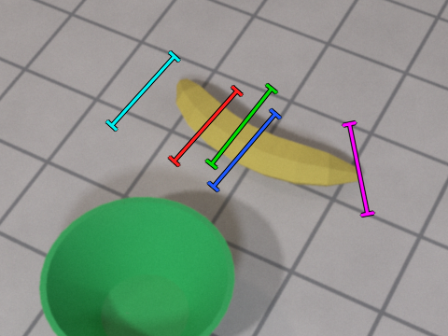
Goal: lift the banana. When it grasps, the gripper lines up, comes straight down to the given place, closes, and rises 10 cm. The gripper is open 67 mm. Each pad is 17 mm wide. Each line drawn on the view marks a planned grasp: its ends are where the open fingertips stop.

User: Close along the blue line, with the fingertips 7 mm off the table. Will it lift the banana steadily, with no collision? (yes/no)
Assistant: yes
